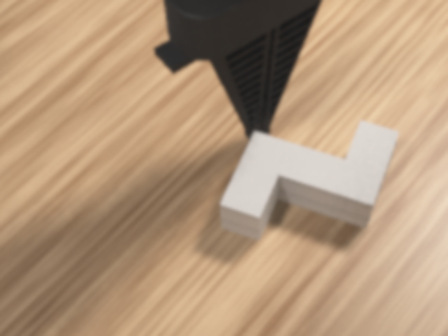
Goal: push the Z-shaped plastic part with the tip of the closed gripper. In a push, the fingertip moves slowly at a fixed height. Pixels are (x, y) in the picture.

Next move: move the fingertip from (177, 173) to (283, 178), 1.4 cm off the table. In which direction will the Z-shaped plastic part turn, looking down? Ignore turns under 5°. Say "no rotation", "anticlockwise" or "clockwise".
no rotation
